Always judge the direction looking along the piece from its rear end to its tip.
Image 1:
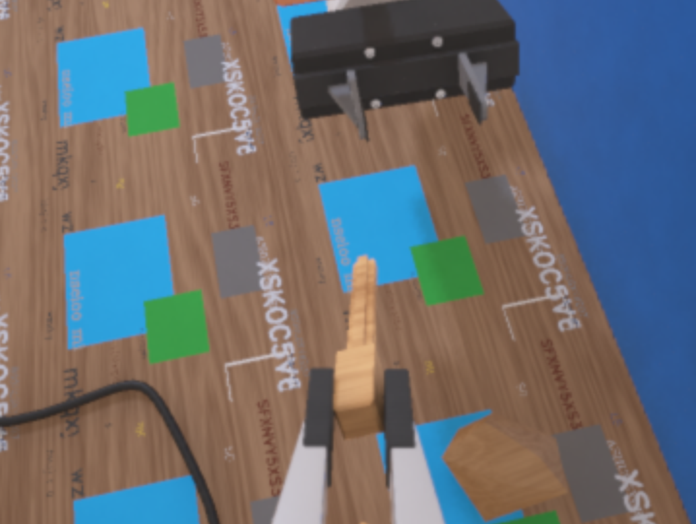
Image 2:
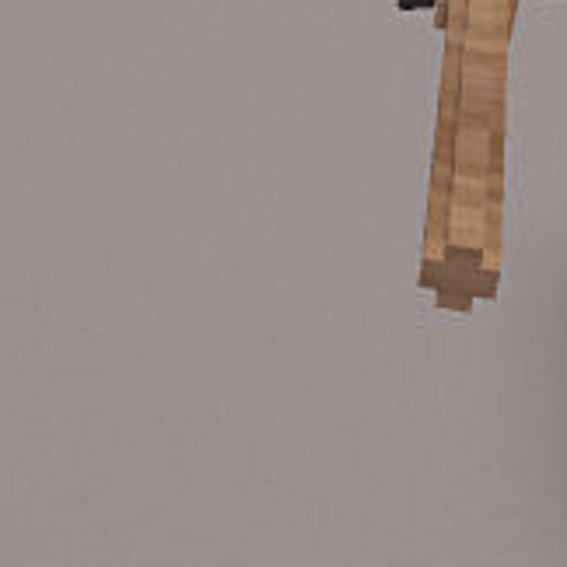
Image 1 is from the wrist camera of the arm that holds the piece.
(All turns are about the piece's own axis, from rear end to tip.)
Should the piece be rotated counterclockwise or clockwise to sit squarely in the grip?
clockwise
